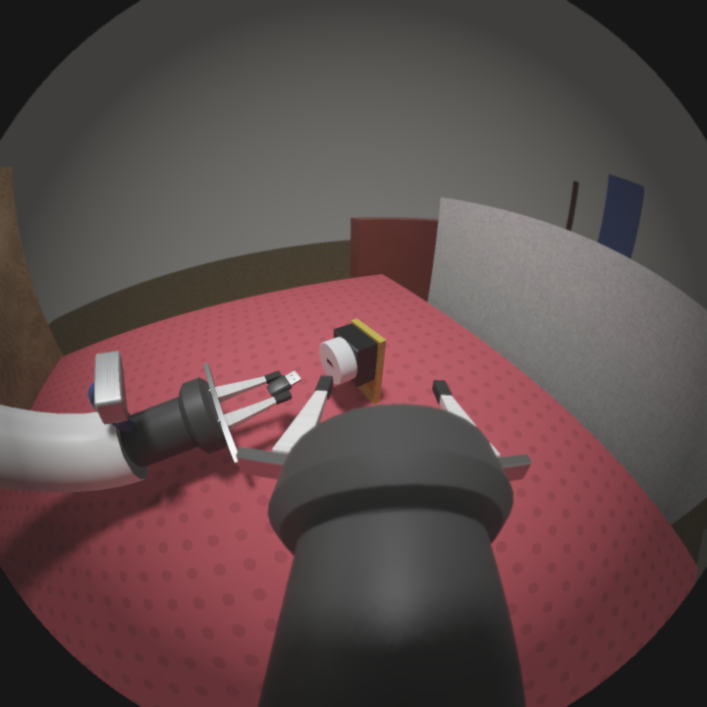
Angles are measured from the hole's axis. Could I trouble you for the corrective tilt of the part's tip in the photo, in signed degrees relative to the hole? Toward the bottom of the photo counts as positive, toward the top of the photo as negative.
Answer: +8.6°
